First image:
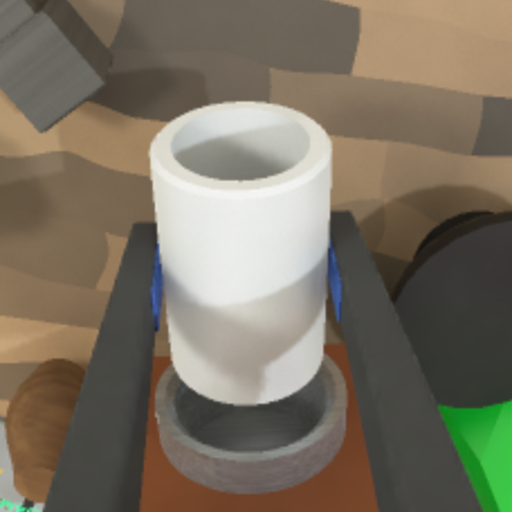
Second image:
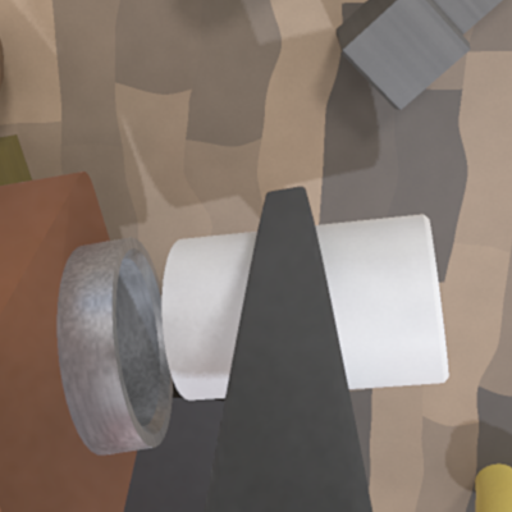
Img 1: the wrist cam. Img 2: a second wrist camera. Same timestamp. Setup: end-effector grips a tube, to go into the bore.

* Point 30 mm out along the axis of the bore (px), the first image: [244, 291]
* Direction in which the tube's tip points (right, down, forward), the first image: [0.04, 0.89, 0.45]
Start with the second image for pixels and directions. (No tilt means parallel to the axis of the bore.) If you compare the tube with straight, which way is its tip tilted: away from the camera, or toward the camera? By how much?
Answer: Away from the camera, 5 degrees
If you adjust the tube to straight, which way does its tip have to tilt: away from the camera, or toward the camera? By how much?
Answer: Toward the camera, 5 degrees
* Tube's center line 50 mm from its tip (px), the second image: [404, 299]
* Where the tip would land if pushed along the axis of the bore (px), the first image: [249, 376]
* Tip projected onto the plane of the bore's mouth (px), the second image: [149, 323]
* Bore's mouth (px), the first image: [250, 391]
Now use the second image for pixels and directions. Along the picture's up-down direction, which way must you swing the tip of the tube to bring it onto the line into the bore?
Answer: Downward
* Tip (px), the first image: [247, 347]
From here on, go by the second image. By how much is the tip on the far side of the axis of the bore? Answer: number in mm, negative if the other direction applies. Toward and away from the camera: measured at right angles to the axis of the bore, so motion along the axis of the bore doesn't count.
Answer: 4.7
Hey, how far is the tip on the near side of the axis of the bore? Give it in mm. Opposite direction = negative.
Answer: -4.7
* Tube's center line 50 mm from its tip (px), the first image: [241, 173]
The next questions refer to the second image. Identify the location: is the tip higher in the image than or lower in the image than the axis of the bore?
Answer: Higher
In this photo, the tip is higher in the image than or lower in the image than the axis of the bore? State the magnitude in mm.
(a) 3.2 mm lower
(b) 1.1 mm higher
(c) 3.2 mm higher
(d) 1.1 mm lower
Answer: c
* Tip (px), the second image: [188, 317]
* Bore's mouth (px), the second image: [145, 338]
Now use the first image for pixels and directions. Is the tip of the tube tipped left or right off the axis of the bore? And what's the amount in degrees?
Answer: Left, 1°
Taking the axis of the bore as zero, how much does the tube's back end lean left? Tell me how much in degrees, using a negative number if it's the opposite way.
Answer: -1
